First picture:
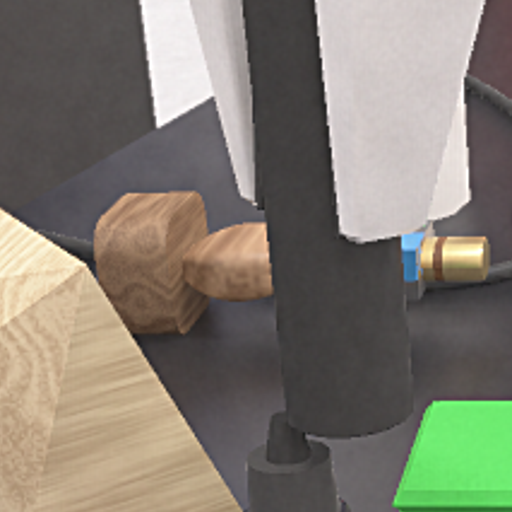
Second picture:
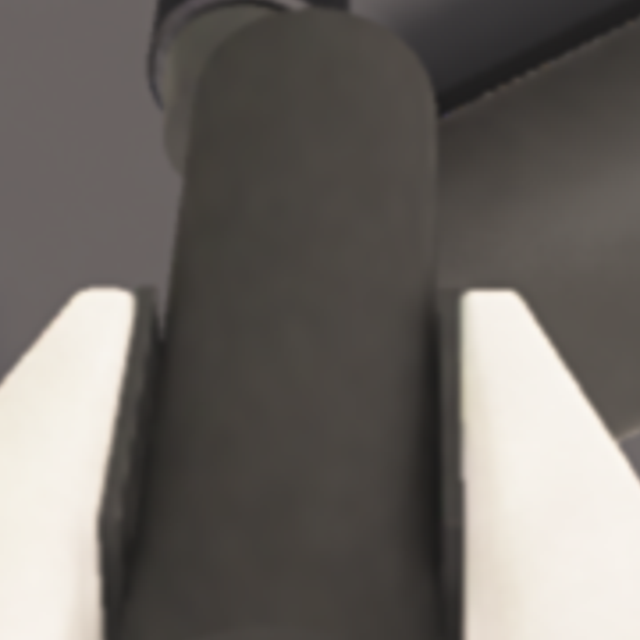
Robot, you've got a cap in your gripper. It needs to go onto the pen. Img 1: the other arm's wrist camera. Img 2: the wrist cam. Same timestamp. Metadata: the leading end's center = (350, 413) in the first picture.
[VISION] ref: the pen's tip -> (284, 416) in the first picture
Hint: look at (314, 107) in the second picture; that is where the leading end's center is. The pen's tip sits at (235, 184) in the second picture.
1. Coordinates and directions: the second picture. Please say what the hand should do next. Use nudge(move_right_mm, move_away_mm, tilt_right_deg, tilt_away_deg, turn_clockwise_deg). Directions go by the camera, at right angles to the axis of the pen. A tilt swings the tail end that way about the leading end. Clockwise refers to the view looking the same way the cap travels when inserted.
nudge(-5.2, 7.3, 0, 0, 0)
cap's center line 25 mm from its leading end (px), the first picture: (333, 231)
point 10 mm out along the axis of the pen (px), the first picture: (276, 346)
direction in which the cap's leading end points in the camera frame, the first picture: [0.08, 0.90, 0.44]
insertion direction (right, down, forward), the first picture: [0.08, 0.90, 0.44]
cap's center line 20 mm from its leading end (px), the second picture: (303, 284)
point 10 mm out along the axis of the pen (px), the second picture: (226, 270)
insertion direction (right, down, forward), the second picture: [-0.02, -0.48, 0.88]
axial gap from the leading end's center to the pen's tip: 0.2 mm
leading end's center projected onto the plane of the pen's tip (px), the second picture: (314, 106)
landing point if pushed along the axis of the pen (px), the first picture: (350, 414)
